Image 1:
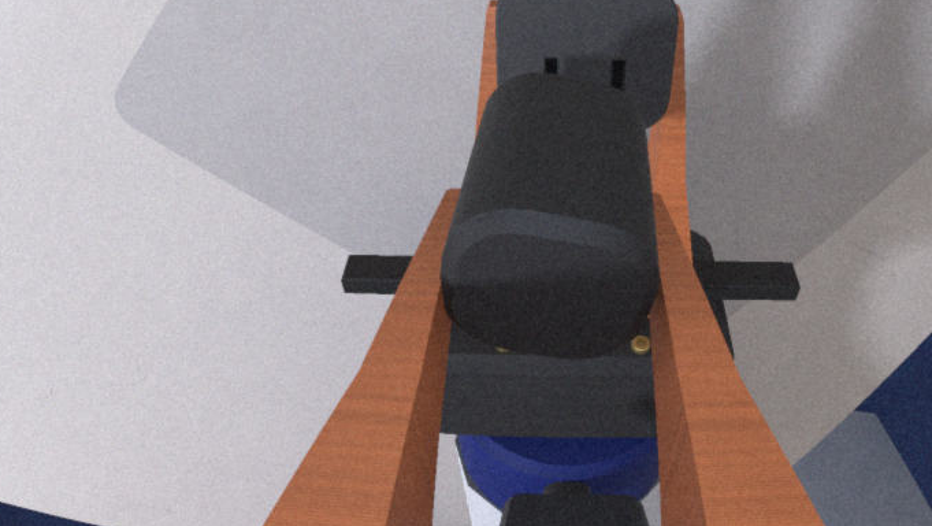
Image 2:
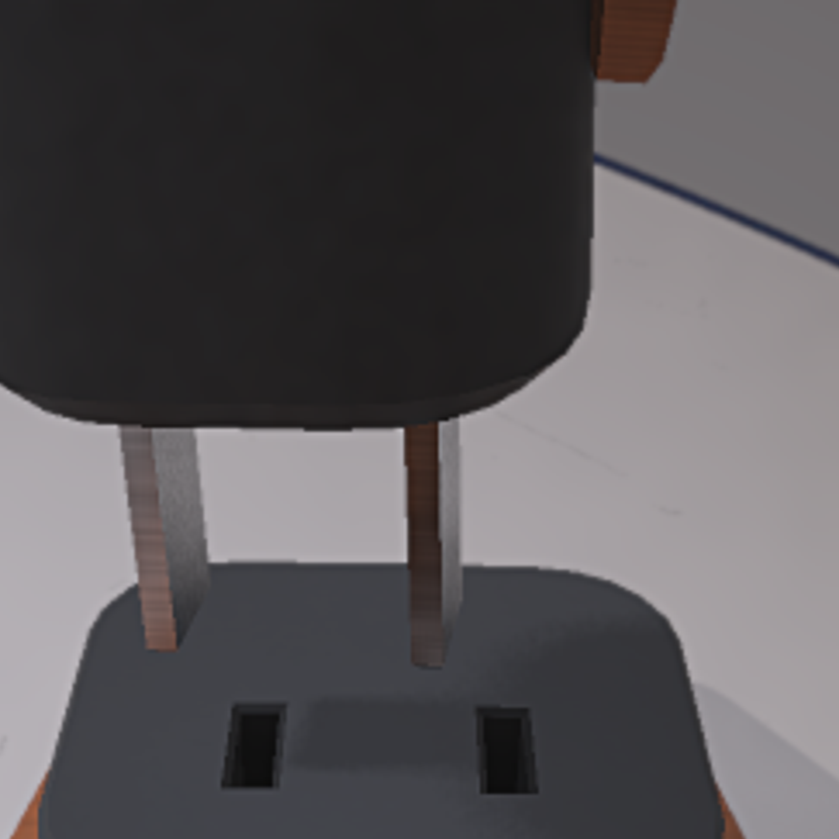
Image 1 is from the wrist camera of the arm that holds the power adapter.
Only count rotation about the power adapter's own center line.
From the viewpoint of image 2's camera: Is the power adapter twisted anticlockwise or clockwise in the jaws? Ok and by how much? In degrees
Clockwise, 9.4°
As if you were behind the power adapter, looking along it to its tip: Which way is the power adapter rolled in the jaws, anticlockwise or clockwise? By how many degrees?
Clockwise, 9.4°
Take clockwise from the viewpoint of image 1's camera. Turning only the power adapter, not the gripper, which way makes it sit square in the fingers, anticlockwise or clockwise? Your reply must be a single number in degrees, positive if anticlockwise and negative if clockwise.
9.4
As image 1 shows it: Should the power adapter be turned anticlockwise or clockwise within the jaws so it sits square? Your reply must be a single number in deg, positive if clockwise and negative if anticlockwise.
-9.4
